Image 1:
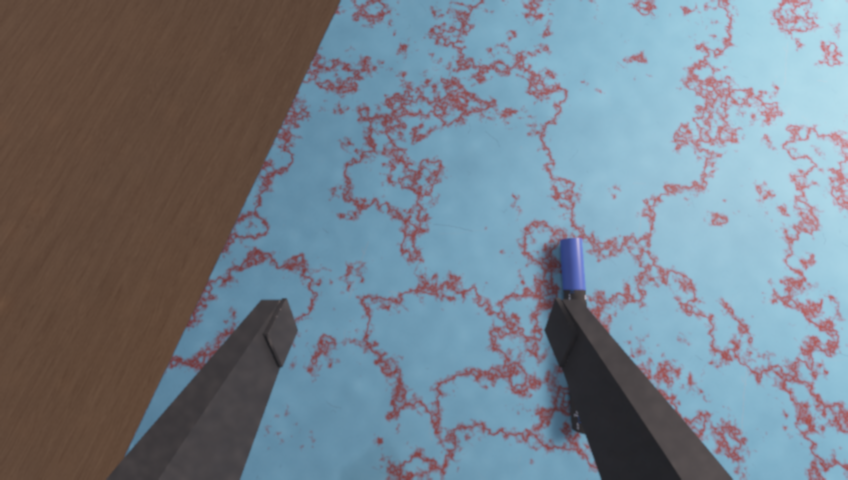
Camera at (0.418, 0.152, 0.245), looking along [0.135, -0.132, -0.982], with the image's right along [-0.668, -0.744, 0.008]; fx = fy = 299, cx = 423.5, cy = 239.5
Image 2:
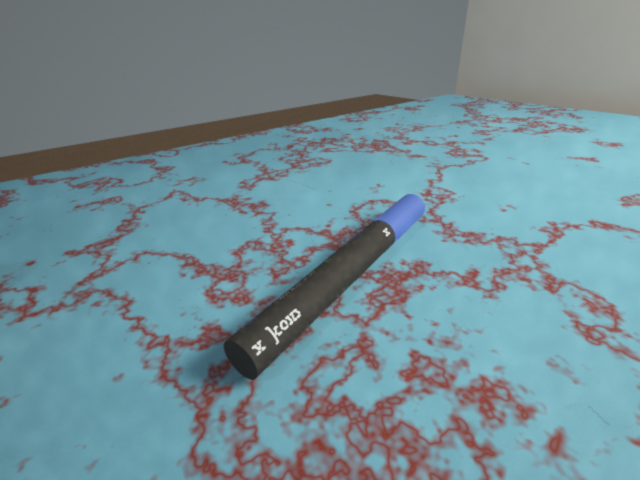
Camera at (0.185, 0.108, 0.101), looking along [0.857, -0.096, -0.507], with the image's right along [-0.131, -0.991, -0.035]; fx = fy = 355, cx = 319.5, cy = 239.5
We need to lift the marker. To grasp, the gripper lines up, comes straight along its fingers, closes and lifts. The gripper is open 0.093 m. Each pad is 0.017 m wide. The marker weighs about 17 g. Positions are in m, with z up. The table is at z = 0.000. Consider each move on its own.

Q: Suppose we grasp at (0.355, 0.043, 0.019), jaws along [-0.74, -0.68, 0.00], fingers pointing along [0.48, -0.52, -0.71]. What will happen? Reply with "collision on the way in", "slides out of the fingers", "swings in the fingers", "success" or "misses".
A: slides out of the fingers

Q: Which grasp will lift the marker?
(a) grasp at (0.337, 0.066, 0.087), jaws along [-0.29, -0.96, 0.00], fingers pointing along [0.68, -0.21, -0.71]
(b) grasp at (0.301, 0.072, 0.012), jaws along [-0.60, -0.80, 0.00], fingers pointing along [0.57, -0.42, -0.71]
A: (b)

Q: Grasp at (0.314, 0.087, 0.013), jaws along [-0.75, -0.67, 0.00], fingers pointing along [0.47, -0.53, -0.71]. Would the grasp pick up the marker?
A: Yes.

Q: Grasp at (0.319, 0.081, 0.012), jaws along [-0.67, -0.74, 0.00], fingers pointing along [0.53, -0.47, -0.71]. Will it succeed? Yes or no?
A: Yes

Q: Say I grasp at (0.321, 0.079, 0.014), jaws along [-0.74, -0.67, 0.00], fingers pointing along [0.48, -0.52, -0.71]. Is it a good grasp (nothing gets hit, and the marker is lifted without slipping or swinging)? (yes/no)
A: yes
